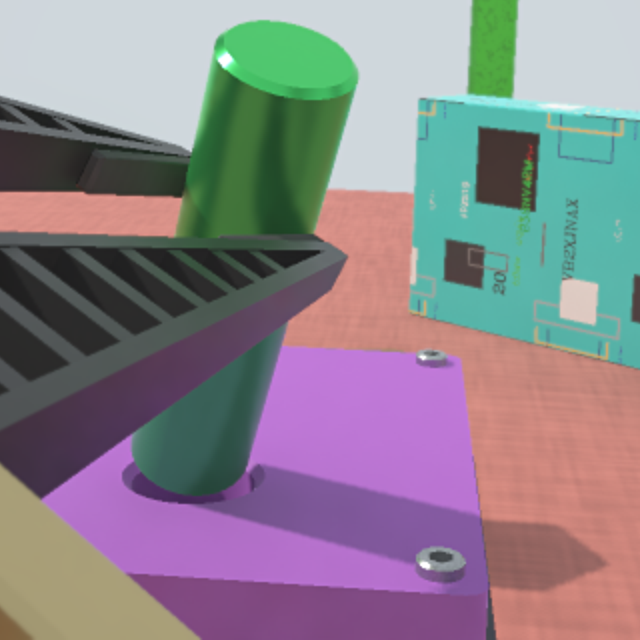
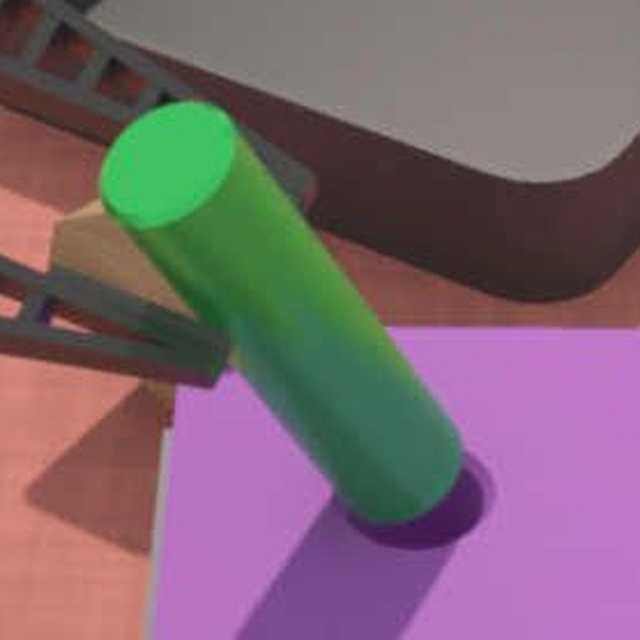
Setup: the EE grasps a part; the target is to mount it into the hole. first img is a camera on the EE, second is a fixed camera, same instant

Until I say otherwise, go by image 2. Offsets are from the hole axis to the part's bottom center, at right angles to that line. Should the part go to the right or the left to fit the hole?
It should go to the right.
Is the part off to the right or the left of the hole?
It's off to the left.
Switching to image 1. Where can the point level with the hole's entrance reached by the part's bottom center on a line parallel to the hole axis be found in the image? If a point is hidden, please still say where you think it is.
(188, 477)
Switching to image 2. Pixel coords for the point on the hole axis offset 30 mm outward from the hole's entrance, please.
(413, 295)
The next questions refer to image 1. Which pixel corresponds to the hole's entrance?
(193, 474)
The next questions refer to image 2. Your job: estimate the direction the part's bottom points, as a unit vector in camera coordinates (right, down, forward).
[0.44, 0.62, 0.65]
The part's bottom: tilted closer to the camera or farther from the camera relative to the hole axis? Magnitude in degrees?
14° farther
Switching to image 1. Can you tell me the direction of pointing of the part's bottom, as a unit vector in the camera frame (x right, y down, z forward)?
[-0.23, 0.82, 0.53]
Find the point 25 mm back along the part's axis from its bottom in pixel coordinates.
(223, 315)
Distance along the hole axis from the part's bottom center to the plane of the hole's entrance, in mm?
3.5 mm
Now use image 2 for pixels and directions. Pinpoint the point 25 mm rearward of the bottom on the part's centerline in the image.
(315, 354)
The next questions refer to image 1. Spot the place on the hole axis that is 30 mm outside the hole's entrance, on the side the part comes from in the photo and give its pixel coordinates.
(198, 261)
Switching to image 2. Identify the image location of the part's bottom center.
(403, 467)
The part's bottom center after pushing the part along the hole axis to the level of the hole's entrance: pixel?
(403, 489)
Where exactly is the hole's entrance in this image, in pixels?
(413, 492)
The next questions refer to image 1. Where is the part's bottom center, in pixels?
(189, 453)
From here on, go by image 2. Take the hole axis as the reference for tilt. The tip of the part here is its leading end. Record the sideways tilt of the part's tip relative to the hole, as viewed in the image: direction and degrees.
Right, 24°
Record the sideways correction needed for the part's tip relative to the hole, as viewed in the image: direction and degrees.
Left, 24°
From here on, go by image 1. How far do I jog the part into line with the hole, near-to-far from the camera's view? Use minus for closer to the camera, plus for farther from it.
+1.1 mm
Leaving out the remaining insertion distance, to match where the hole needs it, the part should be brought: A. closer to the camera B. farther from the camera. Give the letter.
B
